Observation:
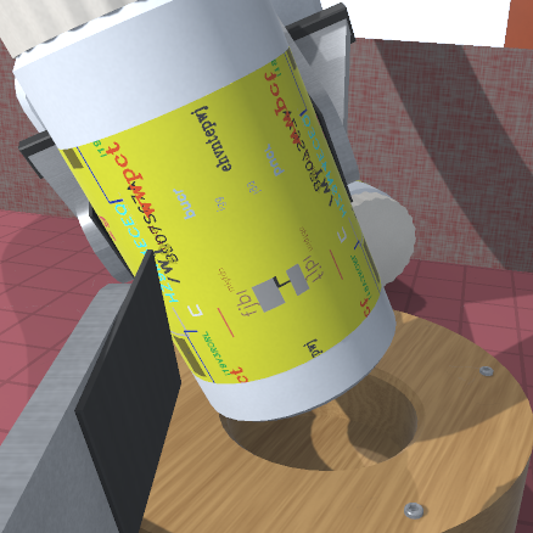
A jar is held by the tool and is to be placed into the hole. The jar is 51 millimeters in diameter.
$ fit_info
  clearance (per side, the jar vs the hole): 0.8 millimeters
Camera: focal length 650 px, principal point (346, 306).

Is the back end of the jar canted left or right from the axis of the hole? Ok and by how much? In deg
24° left
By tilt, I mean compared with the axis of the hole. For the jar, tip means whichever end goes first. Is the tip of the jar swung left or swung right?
It's swung right.
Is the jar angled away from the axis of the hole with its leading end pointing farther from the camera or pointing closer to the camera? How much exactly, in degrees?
5° farther
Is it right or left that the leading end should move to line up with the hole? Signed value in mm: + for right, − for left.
5.8
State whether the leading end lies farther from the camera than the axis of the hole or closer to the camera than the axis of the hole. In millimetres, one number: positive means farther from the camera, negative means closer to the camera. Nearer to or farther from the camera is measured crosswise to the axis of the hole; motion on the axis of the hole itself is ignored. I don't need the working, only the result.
-6.7
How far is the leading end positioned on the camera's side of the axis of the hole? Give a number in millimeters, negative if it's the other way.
6.7
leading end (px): (303, 357)
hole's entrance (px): (323, 406)
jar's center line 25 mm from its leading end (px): (262, 274)
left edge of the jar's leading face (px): (219, 384)
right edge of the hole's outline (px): (417, 409)
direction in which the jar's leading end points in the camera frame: [0.35, 0.82, 0.45]
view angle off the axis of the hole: 58°
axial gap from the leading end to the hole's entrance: 18.6 mm
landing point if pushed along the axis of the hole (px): (301, 419)
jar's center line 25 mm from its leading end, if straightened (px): (306, 264)
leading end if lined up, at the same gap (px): (326, 346)
